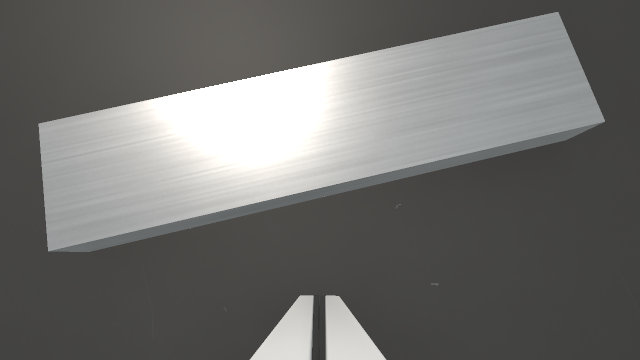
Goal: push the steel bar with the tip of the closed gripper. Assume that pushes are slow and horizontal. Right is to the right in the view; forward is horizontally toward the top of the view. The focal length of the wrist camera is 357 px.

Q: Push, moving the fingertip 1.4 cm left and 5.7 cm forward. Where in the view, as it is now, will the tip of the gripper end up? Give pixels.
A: (276, 119)

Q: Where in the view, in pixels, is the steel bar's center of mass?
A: (321, 132)

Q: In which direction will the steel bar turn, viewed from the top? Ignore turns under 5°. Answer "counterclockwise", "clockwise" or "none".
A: clockwise
